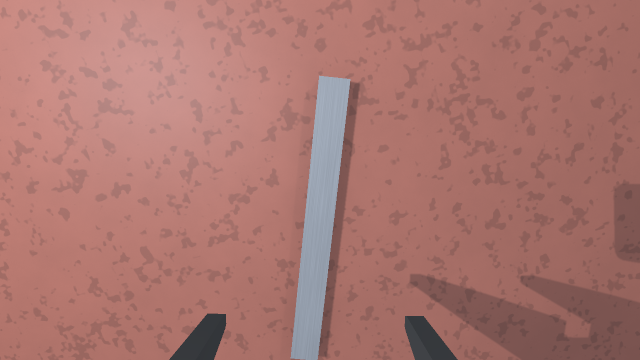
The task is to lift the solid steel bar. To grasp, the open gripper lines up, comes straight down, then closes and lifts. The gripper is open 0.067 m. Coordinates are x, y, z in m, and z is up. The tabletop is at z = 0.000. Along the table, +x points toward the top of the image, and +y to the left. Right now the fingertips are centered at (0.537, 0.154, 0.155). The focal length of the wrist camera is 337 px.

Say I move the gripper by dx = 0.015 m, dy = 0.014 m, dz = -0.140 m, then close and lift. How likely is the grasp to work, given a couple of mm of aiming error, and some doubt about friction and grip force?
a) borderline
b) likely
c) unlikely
c
